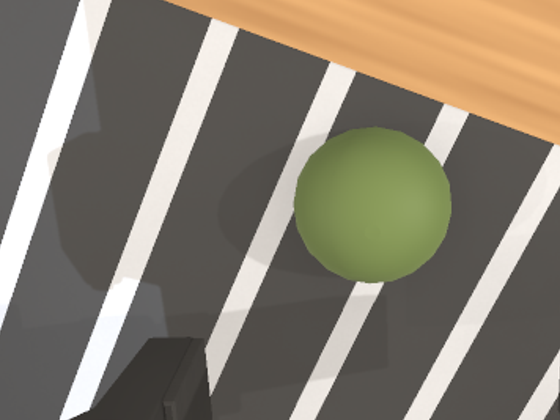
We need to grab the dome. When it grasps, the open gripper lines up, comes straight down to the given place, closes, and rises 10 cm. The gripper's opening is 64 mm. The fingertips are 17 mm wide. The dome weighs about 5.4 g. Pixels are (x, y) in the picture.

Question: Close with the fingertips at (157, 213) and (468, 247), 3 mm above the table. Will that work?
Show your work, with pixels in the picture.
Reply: Way in: clear.
The fingers overlap it by 13 mm from their tips.
Width at the pads: 31 mm
Once gripped, the pads press on it about 15° from head-on.
Weight: about 5.4 g
Center of mass: (372, 213), 6 mm horizontally from the middle of where it's gripped
The pads can hold that.
Answer: Yes.
